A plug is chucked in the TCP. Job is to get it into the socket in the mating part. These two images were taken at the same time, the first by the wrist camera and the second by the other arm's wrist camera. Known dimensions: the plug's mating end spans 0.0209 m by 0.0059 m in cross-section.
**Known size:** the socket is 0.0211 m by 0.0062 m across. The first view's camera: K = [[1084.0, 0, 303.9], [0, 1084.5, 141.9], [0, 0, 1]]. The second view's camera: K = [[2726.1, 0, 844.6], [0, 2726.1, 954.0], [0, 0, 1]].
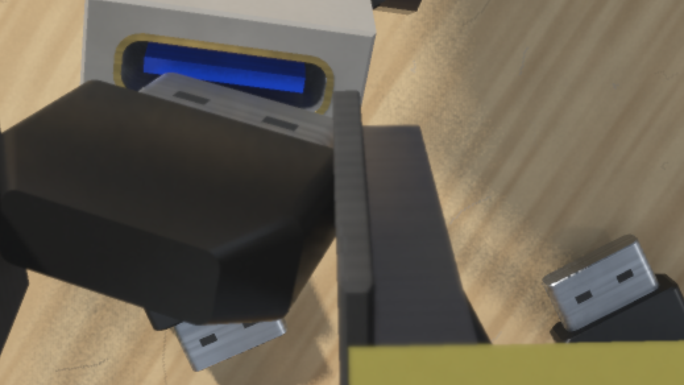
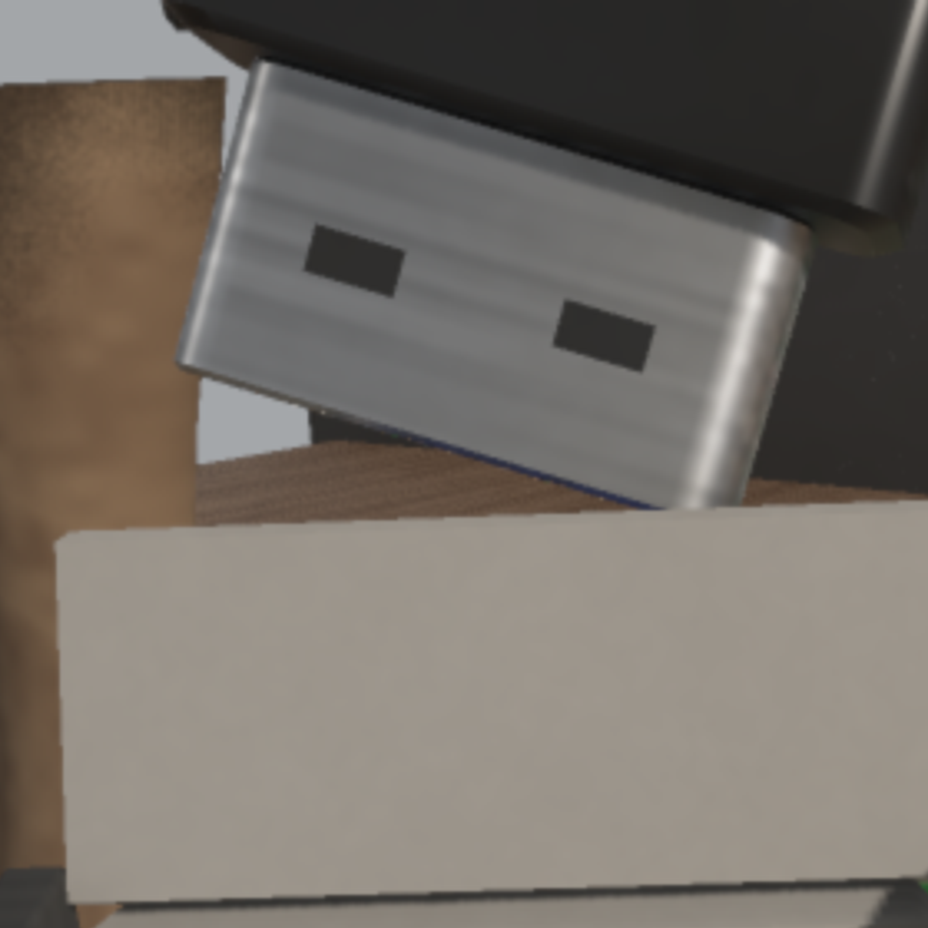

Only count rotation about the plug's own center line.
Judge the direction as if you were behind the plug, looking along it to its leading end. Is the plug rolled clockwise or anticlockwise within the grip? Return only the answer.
Clockwise

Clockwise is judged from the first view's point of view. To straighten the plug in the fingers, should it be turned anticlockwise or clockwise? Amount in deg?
Anticlockwise, 13°

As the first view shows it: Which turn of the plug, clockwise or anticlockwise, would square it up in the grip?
Anticlockwise

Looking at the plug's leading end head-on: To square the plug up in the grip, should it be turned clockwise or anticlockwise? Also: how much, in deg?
Clockwise, 13°
